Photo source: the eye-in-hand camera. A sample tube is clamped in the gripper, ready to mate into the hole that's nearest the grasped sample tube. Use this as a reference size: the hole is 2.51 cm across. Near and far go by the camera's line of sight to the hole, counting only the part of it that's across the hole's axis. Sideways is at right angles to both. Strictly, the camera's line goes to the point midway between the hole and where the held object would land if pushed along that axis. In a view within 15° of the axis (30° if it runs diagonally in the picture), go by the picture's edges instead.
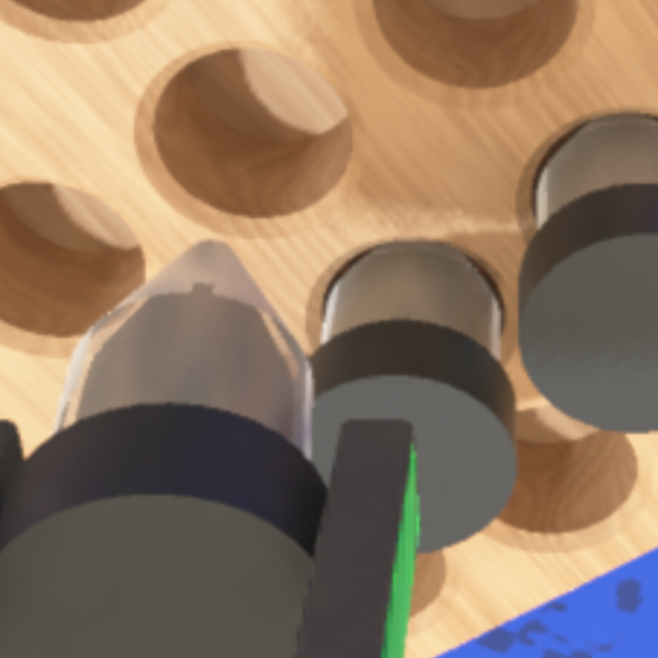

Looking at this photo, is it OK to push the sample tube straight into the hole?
No. Swing the sample tube's rear end 5° left, pivoting on its leading end. Then guide it straight in.

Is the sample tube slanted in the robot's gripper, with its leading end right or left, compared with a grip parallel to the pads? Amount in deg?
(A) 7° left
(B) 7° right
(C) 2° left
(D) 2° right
A

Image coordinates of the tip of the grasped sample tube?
(210, 261)

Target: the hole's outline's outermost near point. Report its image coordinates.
(277, 60)

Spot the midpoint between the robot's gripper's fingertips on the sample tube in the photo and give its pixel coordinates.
(188, 473)

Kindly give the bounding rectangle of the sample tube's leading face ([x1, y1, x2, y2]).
[183, 239, 237, 282]

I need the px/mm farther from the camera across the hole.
6.8

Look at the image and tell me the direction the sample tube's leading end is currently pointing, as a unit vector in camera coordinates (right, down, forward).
[-0.12, -0.50, 0.86]

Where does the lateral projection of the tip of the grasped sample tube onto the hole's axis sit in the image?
(214, 261)

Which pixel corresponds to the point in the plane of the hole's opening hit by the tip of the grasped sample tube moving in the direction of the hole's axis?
(247, 143)
